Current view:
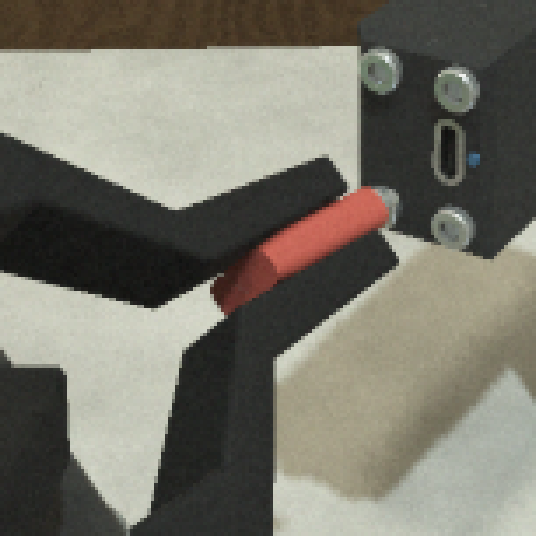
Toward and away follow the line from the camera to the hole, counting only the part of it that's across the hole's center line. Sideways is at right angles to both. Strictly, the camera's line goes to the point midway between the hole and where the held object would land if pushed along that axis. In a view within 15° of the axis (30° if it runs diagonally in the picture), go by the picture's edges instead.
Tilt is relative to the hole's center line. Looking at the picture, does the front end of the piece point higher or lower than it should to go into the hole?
lower
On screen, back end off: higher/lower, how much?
Higher, 7°
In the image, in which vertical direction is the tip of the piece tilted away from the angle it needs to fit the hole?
Down
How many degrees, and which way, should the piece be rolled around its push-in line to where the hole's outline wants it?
43° counterclockwise.
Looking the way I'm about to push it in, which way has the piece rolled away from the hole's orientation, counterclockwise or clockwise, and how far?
Clockwise, 43°.
